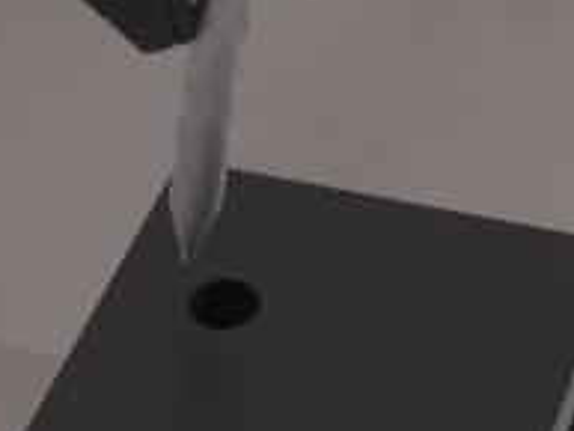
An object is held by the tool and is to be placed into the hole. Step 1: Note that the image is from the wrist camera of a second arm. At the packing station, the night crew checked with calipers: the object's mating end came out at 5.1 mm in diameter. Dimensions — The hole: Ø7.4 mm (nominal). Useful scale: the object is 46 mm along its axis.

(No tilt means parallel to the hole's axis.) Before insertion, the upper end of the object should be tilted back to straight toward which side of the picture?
Left
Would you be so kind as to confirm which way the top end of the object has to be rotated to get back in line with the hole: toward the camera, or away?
Toward
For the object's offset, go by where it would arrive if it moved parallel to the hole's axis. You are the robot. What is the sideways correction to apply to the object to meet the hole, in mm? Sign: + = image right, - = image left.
+3.3 mm
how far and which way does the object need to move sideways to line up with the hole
3.3 mm right
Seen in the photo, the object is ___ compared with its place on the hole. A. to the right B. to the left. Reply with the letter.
B
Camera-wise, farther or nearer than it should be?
Farther
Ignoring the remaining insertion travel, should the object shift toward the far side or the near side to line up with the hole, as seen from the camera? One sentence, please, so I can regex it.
It should shift toward the near side.
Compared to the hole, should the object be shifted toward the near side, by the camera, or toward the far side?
Toward the near side, 0.9 mm.
